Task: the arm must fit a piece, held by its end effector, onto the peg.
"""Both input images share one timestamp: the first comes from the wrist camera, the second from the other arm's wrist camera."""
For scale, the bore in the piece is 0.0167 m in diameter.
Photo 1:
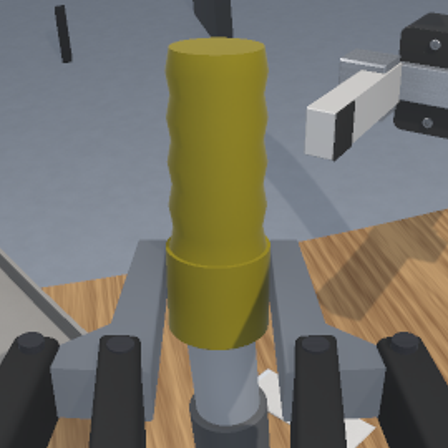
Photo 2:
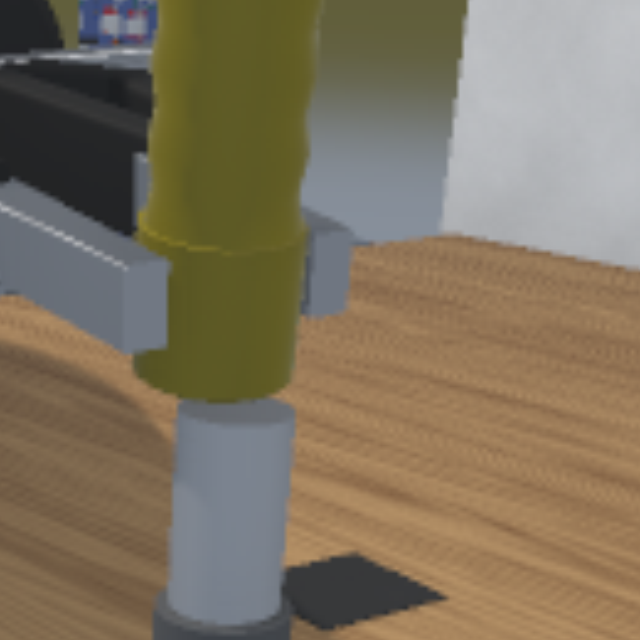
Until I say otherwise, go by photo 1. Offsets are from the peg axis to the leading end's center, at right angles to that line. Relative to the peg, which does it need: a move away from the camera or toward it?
away
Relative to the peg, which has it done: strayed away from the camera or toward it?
toward
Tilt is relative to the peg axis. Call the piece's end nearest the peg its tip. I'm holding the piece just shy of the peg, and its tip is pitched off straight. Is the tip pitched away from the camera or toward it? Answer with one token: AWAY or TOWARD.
TOWARD
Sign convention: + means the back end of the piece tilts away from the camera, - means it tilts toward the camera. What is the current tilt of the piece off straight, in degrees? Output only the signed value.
+7.6
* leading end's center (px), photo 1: (218, 323)
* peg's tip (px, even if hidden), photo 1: (219, 320)
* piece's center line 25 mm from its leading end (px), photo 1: (217, 220)
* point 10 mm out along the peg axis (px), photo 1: (215, 285)
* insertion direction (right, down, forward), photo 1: [0.08, 0.93, 0.36]
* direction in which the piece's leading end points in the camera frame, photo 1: [0.01, 0.97, 0.23]
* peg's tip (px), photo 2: (236, 409)
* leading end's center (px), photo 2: (212, 369)
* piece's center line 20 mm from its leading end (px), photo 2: (223, 219)
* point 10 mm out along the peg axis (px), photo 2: (241, 333)
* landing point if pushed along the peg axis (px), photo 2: (210, 397)
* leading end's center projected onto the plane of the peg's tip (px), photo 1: (220, 336)
